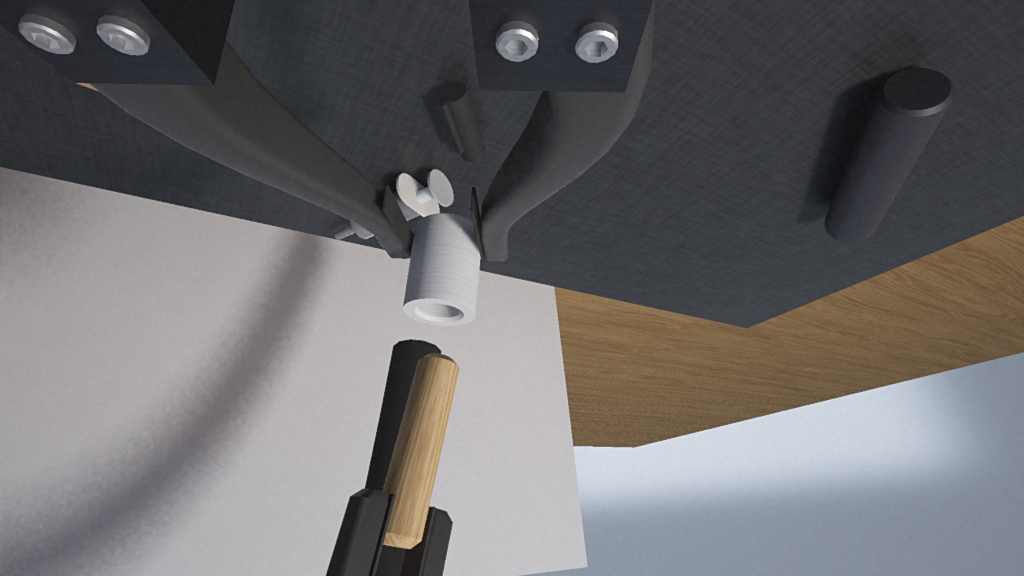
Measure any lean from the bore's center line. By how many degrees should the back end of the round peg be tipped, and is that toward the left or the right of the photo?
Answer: 7°, toward the right.
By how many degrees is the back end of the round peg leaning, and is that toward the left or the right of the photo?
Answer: 7°, toward the left.
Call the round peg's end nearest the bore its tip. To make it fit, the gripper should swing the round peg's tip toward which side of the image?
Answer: Left
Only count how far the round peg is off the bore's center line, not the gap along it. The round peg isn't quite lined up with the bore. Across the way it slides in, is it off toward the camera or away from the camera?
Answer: away
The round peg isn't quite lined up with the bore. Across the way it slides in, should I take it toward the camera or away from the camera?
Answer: toward
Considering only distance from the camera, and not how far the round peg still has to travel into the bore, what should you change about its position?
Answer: Move it closer to the camera
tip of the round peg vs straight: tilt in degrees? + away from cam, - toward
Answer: +6°
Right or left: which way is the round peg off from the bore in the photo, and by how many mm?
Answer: Right, 2 mm
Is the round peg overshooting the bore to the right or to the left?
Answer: right
